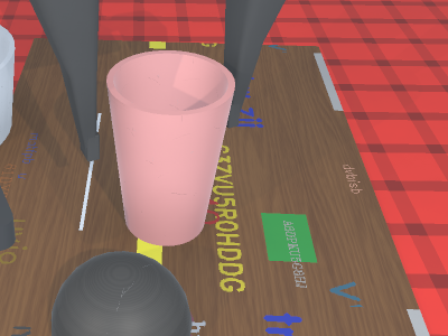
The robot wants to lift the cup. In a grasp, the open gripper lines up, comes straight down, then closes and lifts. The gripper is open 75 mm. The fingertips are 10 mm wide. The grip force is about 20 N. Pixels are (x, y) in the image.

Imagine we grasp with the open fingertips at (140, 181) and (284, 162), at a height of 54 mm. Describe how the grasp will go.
A finger catches its edge, and pushes it aside.
